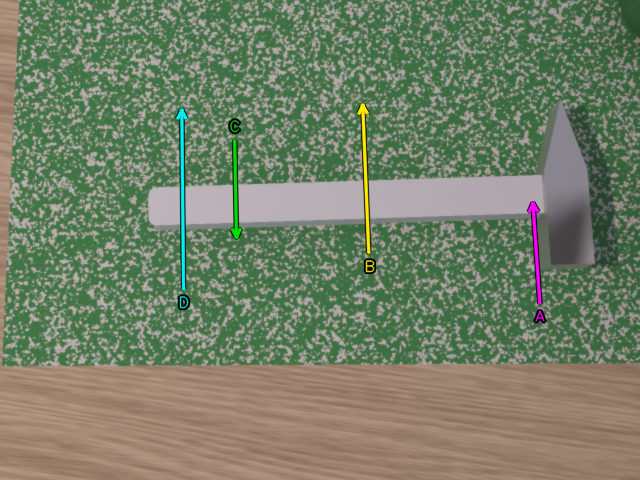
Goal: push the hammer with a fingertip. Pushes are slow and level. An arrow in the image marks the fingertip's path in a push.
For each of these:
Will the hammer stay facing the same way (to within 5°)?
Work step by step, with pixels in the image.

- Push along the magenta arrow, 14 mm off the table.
Center of mass: [532, 201]
Path: [539, 303] to [532, 203]
Looking along the push, its line passes 1 mm left of the center of mass.
That leaves almost no lever to turn it.
Answer: Yes
